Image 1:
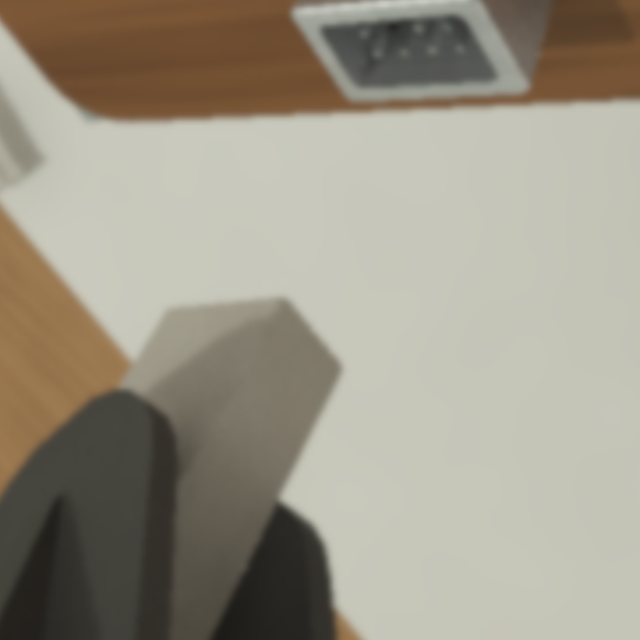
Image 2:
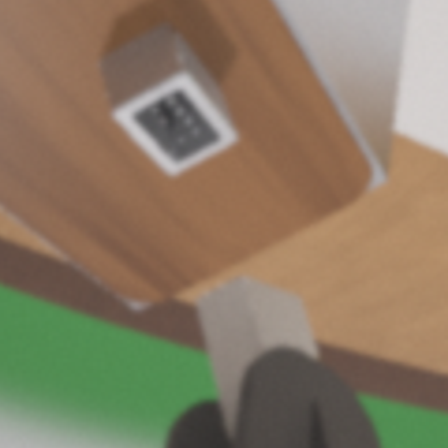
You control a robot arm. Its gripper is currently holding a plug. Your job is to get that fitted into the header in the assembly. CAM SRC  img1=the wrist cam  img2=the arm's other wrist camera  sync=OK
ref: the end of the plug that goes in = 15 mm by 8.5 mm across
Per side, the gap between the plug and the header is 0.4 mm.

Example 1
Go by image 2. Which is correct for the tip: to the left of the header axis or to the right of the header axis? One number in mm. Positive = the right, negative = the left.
1.4

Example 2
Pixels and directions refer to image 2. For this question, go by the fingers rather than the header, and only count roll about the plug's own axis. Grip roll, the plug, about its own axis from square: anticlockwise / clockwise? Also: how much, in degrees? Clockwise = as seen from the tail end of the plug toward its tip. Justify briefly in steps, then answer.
Across its tip, its midline runs from (226, 309) to (274, 285)
Square in the fingers, that would run from (228, 309) to (271, 284)
So it's rolled about 8° clockwise
=> 8° clockwise

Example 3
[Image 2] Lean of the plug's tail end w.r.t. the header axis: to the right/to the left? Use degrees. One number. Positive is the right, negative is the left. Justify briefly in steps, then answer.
Tip at (249, 297)
10 mm back along its center line: (267, 362)
If it were straight, that would be at (273, 357)
The difference has a component of 7.4 px to the left
At about 7.42 px/mm, that's 7.4 / 7.42 = 1.0 mm
Its tail end leans asin(1.0 / 10) = 6° that way, so its tip points to the right
=> -6

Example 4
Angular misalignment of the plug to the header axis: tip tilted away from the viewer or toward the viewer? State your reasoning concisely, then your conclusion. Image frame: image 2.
If it were straight, the plug would be seen about 61° from end-on
It's seen about 67° from end-on
Its tail end leans 67 - 61 = 6° away from the viewer, so its tip points toward the viewer
=> Toward

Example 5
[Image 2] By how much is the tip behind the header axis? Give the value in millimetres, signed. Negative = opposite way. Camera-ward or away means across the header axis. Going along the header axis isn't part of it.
4.9

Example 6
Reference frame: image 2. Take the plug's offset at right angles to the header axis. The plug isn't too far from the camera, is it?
Yes, it is.

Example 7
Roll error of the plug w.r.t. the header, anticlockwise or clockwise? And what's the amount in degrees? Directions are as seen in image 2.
13° anticlockwise

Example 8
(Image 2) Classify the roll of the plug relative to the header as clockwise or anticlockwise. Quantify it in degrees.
13° anticlockwise
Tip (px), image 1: (253, 336)
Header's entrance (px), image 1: (407, 53)
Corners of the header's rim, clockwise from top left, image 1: (314, 25), (462, 13), (502, 81), (356, 89)
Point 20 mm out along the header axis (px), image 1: (342, 233)
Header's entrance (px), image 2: (178, 127)
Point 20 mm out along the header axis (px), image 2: (213, 228)
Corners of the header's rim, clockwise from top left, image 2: (128, 115), (181, 86), (224, 139), (175, 165)
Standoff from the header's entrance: 29.8 mm
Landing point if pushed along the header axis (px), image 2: (193, 143)
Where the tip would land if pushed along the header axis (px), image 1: (361, 57)
